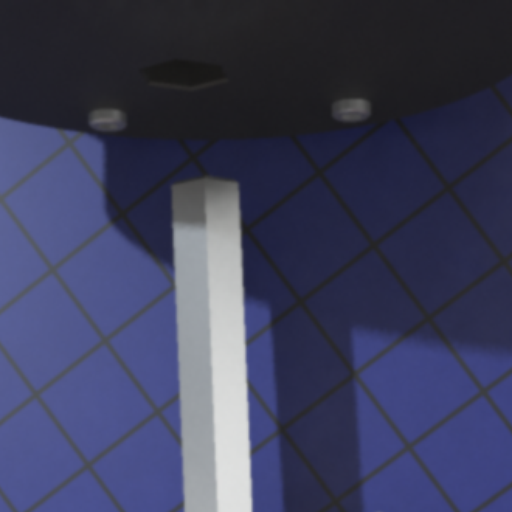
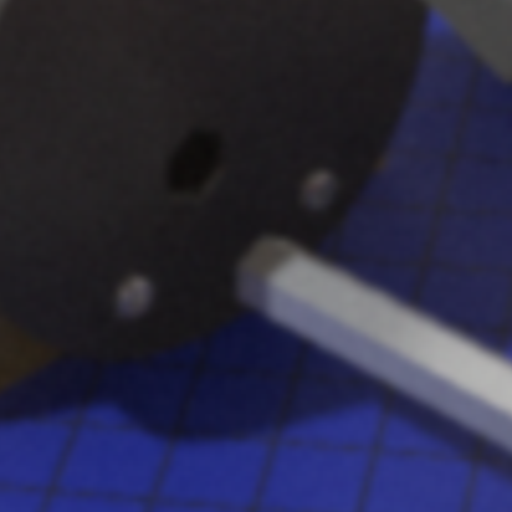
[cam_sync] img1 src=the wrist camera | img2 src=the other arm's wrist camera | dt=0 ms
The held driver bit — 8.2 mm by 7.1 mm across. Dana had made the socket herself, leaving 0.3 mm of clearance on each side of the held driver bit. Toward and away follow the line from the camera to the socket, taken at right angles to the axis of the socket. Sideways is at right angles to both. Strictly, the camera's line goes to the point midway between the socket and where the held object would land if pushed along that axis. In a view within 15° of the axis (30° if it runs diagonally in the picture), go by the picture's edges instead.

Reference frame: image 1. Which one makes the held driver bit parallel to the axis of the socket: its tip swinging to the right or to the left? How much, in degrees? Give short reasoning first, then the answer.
Tip at (205, 185)
30 mm back along its center line: (216, 462)
If it were straight, that would be at (207, 463)
The difference has a component of 9.2 px to the right
At about 9.19 px/mm, that's 9.2 / 9.19 = 1.0 mm
Its rear end leans asin(1.0 / 30) = 2° that way, so its tip points to the left
Answer: Right, 2 degrees
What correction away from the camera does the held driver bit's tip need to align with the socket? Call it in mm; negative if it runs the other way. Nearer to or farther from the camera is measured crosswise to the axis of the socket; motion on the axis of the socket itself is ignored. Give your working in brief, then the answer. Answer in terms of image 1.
Image 1: tip at (205, 185), socket at (184, 75)
Image 2: tip at (259, 268), socket at (196, 164)
Let g be the gap along the axis, d the offset away from image 1's camera, and s the offset to the right in image 1
s ≈ 2.1 mm
In image 1 it looks 11.0 mm out along the axis: 0.95 g + 0.31 d = 11.0
In image 2 it looks 5.9 mm across the axis (down is positive): 0.76 d - 0.65 s = 5.9
Solving: g = 8.5 mm, d = 9.6 mm
Answer: -9.6
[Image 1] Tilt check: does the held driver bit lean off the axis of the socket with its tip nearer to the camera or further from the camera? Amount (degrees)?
Further, 3 degrees
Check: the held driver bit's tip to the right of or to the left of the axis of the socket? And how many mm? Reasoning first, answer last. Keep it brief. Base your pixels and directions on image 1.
Tip at (205, 185), socket at (184, 75)
Gap along the axis ≈ 8.5 mm
Pushed straight in, it lands at (204, 105)
Its miss has a component of 20.1 px to the right
Scale that way ≈ 9.62 px/mm
Offset = 20.1 / 9.62 = 2.1 mm
Answer: Right, 2.1 mm
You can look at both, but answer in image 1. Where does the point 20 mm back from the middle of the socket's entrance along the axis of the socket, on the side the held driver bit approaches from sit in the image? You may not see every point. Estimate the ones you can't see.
(185, 277)
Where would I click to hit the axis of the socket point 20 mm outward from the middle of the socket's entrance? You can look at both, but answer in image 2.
(324, 243)
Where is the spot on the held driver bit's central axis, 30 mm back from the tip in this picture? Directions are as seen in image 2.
(465, 379)
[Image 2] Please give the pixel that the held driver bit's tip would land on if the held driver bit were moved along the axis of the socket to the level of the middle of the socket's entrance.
(207, 235)
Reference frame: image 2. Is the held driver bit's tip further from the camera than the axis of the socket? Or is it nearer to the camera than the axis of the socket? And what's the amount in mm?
Further, 7.8 mm
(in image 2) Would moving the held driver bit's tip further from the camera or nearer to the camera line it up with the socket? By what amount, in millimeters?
Nearer, 7.8 mm
